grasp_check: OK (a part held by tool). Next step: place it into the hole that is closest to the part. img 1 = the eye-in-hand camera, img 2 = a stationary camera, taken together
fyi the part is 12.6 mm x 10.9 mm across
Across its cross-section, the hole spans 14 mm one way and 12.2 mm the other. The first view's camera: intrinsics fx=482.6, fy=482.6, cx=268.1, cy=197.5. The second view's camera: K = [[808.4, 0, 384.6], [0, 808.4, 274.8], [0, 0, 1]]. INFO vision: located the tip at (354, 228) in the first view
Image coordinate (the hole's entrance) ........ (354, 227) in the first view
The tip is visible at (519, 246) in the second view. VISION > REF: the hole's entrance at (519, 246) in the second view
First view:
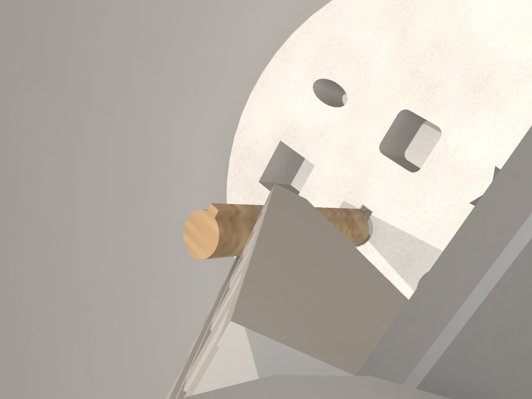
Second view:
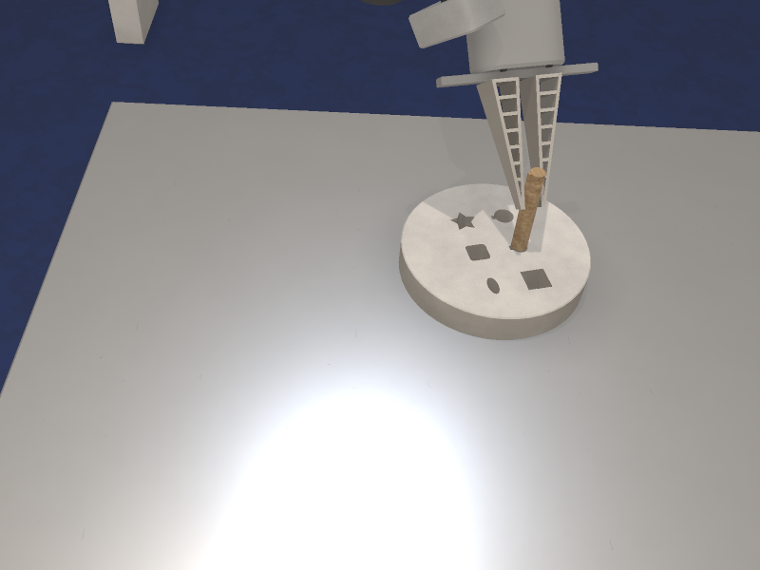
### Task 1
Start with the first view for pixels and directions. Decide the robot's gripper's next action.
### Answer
It's lined up and straight, so guide it straight in.
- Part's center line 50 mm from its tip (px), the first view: (264, 232)
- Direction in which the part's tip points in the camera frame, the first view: [0.60, 0.04, 0.80]
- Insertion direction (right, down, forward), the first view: [0.60, 0.03, 0.80]
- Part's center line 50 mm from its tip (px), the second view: (532, 196)
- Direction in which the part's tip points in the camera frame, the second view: [-0.05, 0.68, 0.73]
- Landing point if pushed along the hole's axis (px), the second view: (519, 246)
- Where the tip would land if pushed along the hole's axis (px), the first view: (354, 228)
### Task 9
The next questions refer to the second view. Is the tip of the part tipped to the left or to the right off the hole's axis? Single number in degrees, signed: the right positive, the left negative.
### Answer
0
